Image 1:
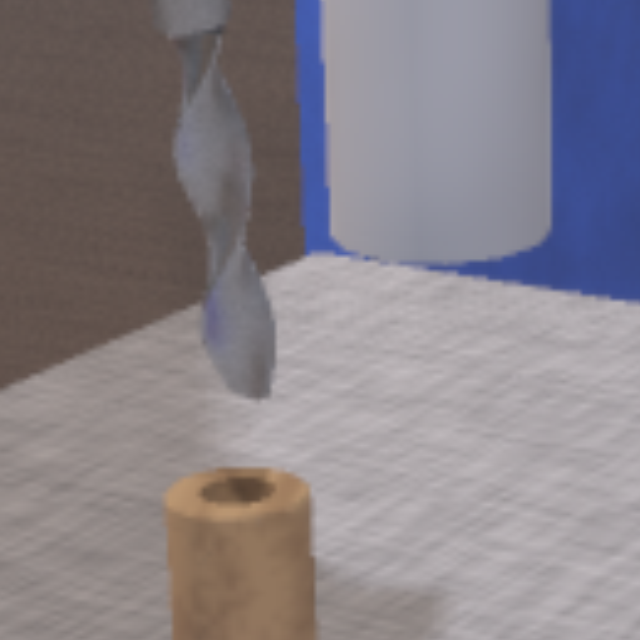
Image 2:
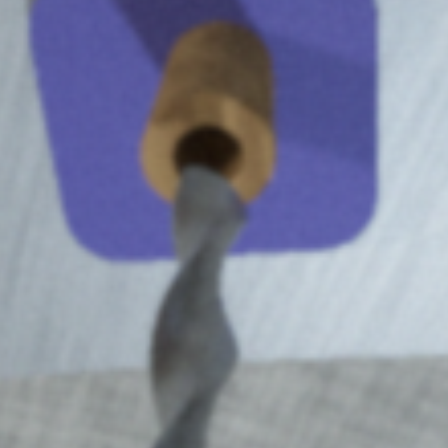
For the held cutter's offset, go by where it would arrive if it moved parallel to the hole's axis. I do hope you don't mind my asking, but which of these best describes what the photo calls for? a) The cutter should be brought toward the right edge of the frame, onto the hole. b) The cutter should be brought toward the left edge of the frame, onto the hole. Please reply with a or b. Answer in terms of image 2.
b

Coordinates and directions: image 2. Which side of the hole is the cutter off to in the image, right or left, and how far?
Right, 1.0 mm

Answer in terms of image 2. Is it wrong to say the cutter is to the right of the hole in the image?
No

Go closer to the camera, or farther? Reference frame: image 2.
Farther.

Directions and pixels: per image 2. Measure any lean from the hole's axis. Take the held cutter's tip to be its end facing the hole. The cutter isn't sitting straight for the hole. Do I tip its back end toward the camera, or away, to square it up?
Toward

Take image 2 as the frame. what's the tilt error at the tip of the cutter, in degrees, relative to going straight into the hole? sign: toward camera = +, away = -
+11.2°

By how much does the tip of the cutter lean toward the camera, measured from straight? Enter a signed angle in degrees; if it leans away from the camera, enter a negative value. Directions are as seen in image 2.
11.2°
